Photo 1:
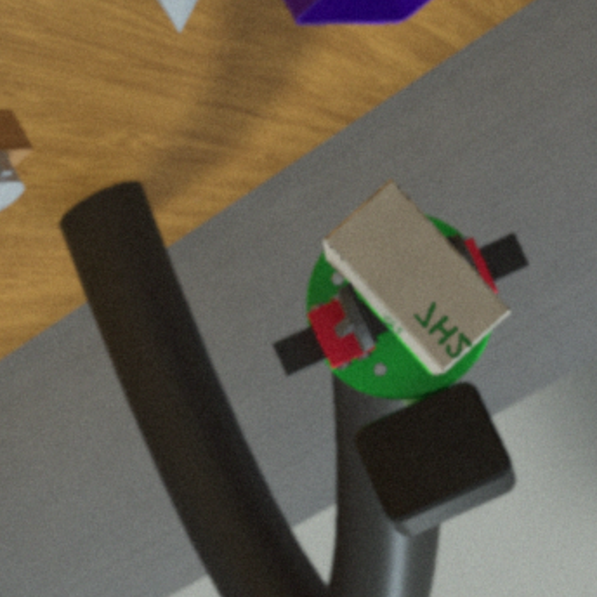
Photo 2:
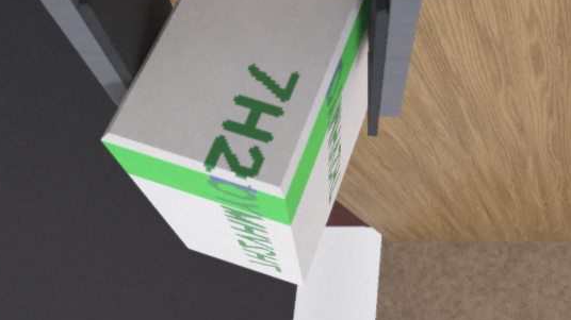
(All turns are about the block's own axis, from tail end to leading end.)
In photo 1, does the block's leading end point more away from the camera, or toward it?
Toward
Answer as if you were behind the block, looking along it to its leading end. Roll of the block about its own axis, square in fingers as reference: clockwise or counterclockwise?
Clockwise
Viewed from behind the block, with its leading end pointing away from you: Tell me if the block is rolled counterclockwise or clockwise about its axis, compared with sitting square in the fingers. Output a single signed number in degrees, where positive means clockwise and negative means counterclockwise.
17
